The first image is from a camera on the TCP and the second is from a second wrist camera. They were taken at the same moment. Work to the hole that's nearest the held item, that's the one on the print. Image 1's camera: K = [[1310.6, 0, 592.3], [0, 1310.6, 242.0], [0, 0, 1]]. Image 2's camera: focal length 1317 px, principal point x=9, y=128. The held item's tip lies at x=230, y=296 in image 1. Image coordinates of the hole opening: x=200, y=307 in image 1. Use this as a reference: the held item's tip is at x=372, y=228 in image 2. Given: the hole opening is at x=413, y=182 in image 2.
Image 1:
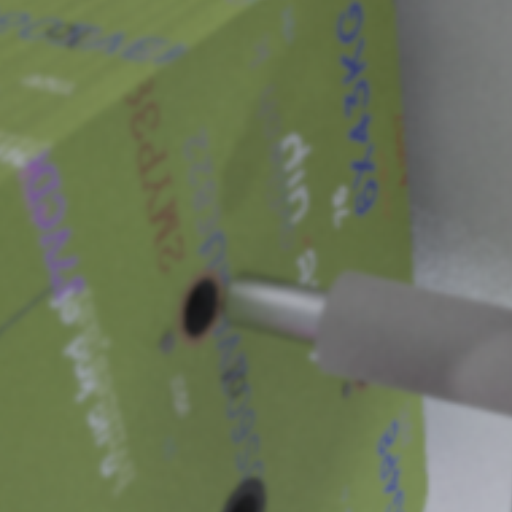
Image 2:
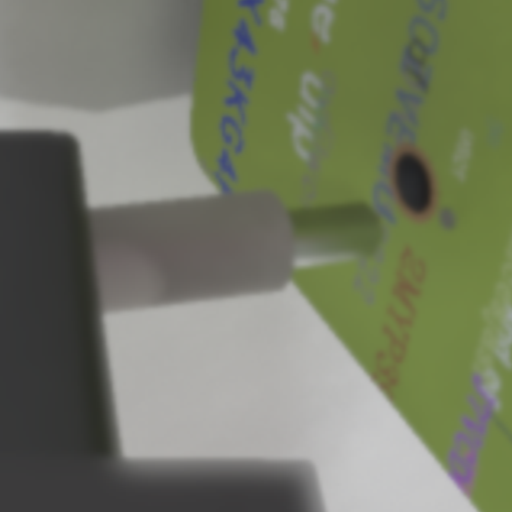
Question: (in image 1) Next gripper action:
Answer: Swing the held item's back end 6° toward the viewer, pivoting on its tip. Shift the held item 1.8 mm toward the bottom of the picture and 3.3 mm away from the viewer. Then push it straight in.
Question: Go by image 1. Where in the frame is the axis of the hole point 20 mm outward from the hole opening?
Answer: x=382, y=353
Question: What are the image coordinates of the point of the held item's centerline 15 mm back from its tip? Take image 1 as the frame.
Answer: x=377, y=330
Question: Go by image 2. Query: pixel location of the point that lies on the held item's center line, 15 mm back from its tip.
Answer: x=232, y=244
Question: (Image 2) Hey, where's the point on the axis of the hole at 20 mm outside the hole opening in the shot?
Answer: x=232, y=223
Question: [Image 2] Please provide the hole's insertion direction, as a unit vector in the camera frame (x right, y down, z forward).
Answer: [0.94, -0.18, 0.29]
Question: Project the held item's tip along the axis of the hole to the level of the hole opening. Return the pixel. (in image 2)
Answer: x=413, y=219
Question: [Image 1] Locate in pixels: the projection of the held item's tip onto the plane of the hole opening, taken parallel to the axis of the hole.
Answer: x=188, y=285
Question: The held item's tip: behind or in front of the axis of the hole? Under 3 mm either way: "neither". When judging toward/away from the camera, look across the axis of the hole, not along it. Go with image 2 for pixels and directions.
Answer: neither
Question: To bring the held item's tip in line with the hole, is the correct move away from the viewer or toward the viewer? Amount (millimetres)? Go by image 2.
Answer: 1.5 mm toward
